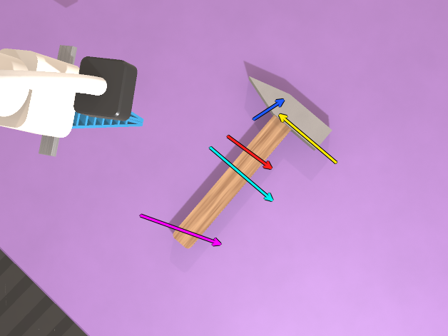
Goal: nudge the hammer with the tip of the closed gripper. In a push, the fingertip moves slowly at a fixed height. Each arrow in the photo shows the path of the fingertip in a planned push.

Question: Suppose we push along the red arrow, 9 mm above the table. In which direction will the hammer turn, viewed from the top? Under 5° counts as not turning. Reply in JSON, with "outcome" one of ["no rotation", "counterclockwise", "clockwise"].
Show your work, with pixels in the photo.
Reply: The push goes from [228, 136] to [270, 167].
In the photo, it goes mostly right.
The center of mass is at [287, 121].
The push's line passes below the center of mass.
Pushing right, below the center of mass, turns it counterclockwise.
Answer: {"outcome": "counterclockwise"}
